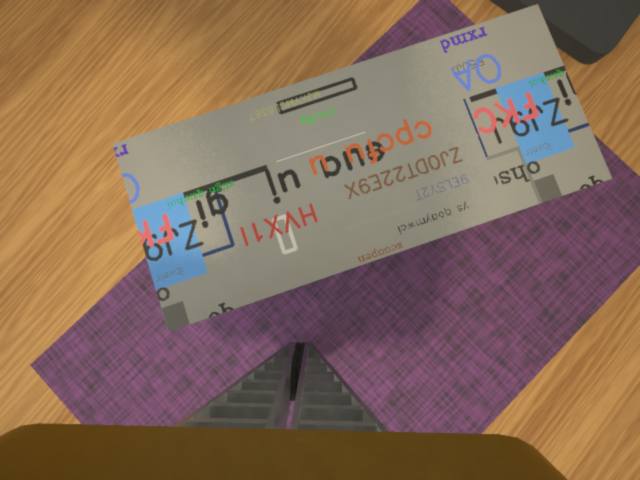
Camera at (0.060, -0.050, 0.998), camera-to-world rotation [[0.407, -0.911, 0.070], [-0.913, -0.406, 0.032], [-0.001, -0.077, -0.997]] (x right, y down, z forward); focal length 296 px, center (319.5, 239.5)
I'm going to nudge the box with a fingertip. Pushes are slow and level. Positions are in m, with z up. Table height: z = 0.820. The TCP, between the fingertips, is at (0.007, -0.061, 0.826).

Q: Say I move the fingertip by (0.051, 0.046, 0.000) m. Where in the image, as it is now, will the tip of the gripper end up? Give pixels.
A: (263, 241)

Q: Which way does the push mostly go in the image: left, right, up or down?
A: up

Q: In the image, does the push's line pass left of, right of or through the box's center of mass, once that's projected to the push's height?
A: Left of it

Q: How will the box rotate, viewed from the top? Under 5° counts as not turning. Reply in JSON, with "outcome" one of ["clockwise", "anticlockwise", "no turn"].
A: {"outcome": "clockwise"}

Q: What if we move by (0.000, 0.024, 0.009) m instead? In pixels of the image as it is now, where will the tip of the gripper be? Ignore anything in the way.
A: (258, 343)

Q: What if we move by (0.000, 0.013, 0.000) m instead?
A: (279, 347)
